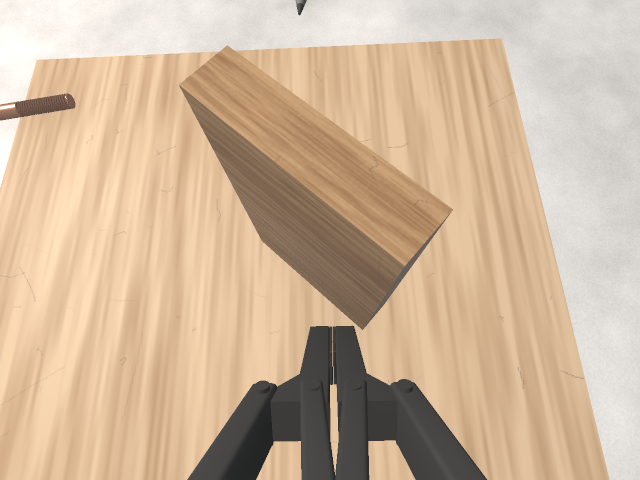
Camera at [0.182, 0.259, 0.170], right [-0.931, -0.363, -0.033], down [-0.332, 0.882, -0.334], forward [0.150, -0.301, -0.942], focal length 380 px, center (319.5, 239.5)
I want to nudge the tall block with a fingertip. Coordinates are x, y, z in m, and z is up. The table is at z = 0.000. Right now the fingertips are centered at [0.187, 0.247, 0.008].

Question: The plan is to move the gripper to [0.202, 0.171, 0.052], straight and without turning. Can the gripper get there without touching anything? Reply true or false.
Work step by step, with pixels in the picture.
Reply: Path of the gripper's tip: [332, 341] to [366, 118]
Height above the table: 0.008 m to 0.052 m
After 0.004 m, a finger hits the tall block at [355, 316].
Answer: false

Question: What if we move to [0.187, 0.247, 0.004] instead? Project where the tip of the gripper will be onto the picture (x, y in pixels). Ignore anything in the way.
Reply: [332, 342]

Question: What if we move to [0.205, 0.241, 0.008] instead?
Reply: [297, 311]
